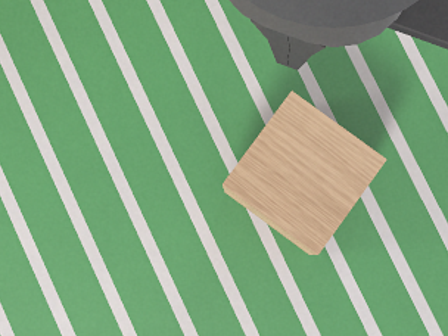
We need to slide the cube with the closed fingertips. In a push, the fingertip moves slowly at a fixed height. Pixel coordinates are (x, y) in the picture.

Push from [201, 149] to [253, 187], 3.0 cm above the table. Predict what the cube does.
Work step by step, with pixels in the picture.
In the picture, it goes mostly right.
The center of mass is at [301, 177].
The push's line passes below the center of mass.
Pushing right, below the center of mass, turns it counterclockwise.
Answer: It slides, and turns counterclockwise by about 20° (seen from above).
